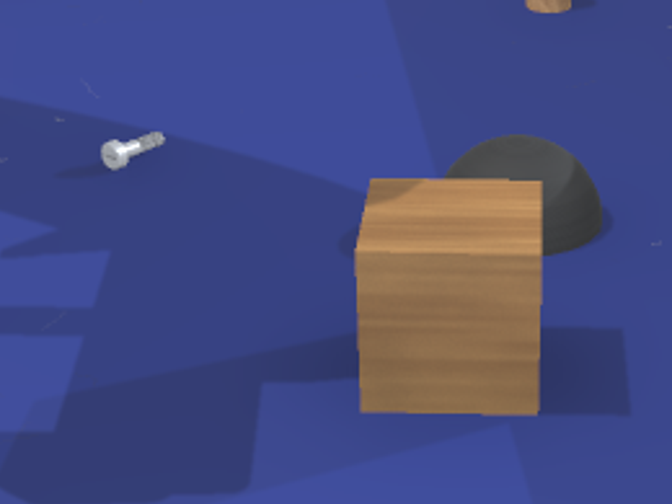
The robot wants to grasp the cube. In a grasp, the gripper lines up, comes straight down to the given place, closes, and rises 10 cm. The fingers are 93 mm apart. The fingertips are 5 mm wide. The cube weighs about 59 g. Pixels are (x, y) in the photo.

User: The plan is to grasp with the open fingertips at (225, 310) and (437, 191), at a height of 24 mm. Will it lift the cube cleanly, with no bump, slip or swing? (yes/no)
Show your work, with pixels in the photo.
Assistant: Way in: clear.
Between the pads: nothing. They close 7 mm to the side of it.
Answer: no
